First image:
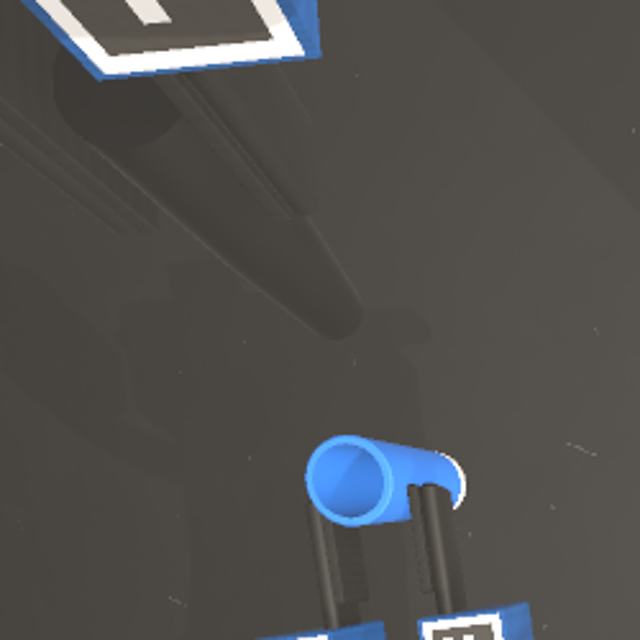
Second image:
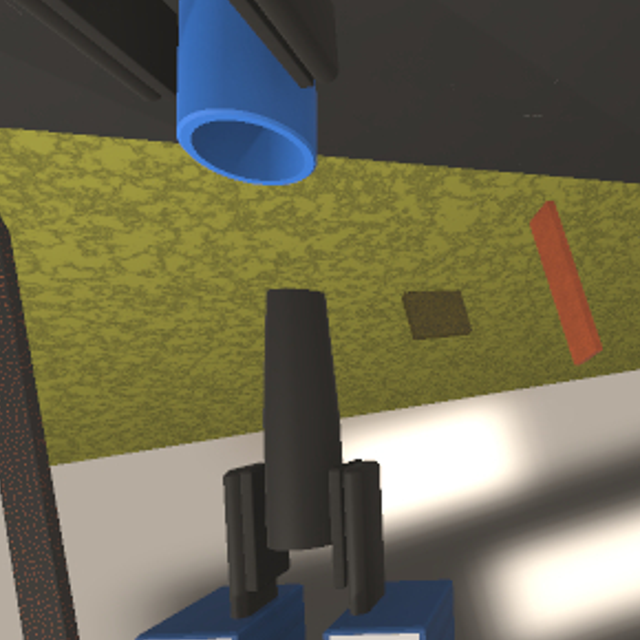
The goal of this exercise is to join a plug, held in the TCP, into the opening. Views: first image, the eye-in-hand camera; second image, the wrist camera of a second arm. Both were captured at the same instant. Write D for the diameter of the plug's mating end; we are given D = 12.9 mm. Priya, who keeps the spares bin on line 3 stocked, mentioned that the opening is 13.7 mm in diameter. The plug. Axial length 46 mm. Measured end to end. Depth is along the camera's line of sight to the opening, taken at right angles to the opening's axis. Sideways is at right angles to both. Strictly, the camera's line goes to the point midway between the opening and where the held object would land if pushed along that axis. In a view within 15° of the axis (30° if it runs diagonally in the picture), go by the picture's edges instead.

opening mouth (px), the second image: (250, 153)
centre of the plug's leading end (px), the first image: (334, 310)
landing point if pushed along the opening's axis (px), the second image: (295, 243)
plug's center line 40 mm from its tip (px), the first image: (165, 125)
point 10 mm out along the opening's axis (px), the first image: (322, 479)
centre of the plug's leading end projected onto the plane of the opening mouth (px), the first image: (358, 325)
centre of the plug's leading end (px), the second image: (296, 293)
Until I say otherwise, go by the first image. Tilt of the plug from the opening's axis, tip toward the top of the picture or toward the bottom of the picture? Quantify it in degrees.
down, 12°
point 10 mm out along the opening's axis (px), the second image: (250, 220)
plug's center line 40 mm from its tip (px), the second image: (306, 509)
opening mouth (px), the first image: (348, 481)
